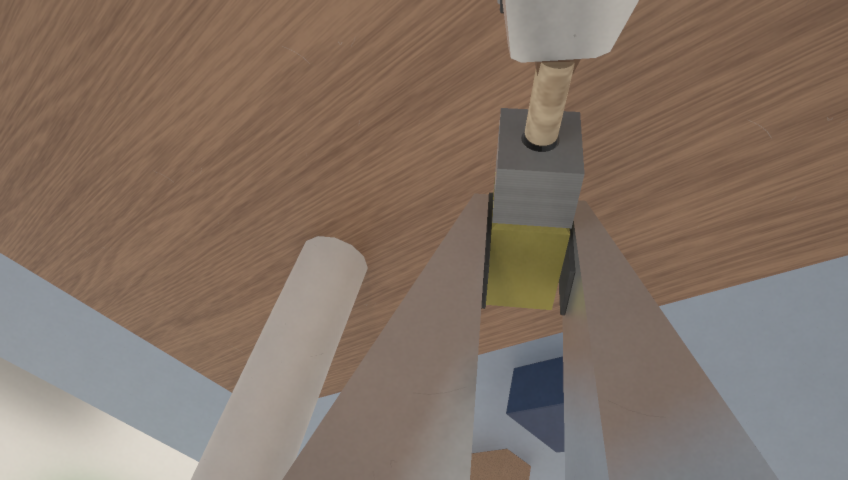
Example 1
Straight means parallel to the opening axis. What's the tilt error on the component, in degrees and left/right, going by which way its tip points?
2° left

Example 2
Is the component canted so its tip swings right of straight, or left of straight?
Left

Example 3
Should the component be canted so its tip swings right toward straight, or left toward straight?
Right

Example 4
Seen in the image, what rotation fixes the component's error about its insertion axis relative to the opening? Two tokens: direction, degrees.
clockwise 9

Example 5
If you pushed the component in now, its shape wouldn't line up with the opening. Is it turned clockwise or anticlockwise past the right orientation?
It's turned anticlockwise past it.

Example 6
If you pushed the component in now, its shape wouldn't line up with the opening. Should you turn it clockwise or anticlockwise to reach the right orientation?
Turn it clockwise.
